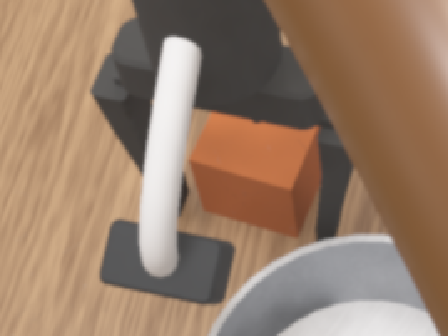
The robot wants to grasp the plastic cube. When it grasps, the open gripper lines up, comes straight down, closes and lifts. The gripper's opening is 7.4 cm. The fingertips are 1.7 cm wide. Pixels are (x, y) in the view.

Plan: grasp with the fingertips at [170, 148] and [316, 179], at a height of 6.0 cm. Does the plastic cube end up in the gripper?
No.
